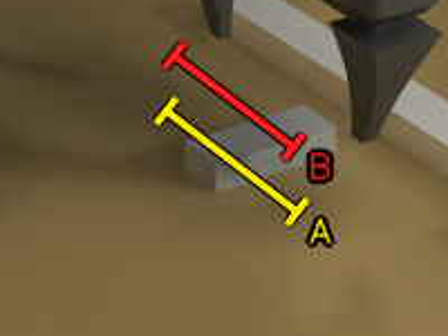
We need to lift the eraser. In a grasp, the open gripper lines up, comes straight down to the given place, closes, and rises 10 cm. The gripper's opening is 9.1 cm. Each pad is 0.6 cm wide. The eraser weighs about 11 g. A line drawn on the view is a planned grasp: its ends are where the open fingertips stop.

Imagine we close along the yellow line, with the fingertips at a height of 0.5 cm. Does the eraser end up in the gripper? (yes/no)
yes
